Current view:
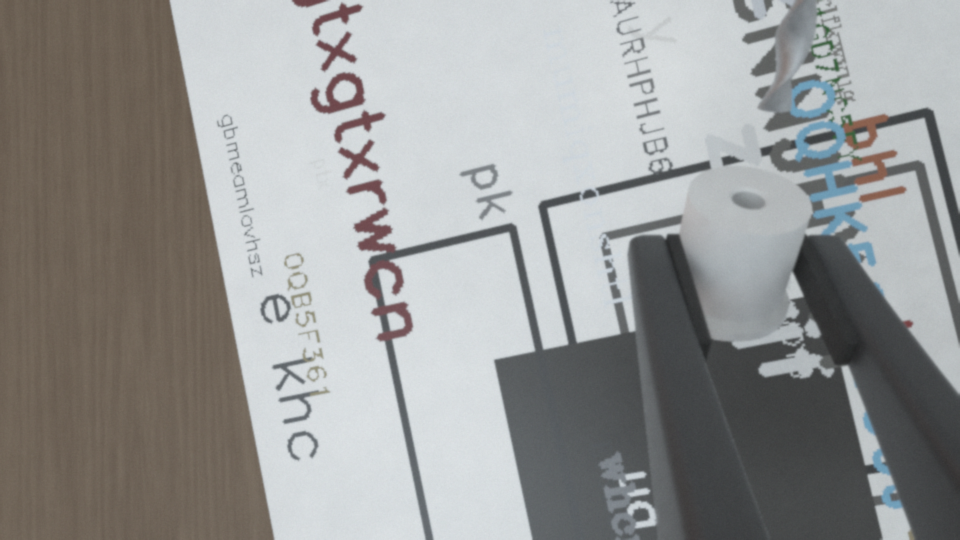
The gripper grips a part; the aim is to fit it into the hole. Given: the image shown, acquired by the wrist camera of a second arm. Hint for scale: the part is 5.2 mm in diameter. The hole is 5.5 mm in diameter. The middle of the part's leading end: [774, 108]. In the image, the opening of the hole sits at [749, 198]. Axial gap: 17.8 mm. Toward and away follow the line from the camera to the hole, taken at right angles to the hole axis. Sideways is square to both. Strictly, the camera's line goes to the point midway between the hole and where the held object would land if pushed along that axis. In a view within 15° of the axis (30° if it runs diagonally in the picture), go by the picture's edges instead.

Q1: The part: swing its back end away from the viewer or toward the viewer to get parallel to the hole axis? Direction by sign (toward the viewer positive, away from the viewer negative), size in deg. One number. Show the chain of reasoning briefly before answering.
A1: If it were straight, the part would be seen about 63° from end-on
It's seen about 61° from end-on
Its back end leans 63 - 61 = 2° toward the viewer, so its leading end points away from the viewer
Answer: -2

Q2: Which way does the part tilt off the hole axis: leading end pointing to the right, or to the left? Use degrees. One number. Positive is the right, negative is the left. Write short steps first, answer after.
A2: Leading end at [774, 108]
10 mm back along its center line: [791, 47]
If it were straight, that would be at [791, 46]
The difference has a component of 0.7 px to the right
At about 7.32 px/mm, that's 0.7 / 7.32 = 0.1 mm
Its back end leans asin(0.1 / 10) = 1° that way, so its leading end points to the left
Answer: -1

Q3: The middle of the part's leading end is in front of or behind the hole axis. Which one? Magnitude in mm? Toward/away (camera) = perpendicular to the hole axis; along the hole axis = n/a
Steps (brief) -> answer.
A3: Leading end at [774, 108], hole at [749, 198]
Gap along the axis ≈ 17.8 mm
Pushed straight in, it lands at [748, 203]
Its miss has a component of 5.5 px toward the viewer
Scale that way ≈ 3.29 px/mm
Offset = 5.5 / 3.29 = 1.7 mm
Answer: 1.7 mm in front
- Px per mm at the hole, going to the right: 6.2
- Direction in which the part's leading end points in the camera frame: [0.01, 0.73, 0.68]
